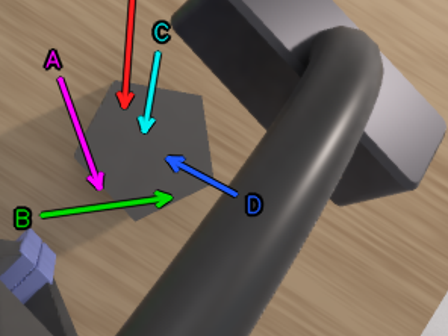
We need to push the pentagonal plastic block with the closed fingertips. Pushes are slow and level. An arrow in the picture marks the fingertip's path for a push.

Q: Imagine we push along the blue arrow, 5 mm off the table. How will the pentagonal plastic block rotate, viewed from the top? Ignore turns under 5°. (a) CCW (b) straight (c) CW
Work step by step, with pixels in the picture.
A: The push goes from [235, 194] to [168, 158].
In the picture, it goes mostly left.
The center of mass is at [144, 145].
The push's line passes through the center of mass.
Pushing left, through the center of mass, slides it with almost no turn.
Answer: b
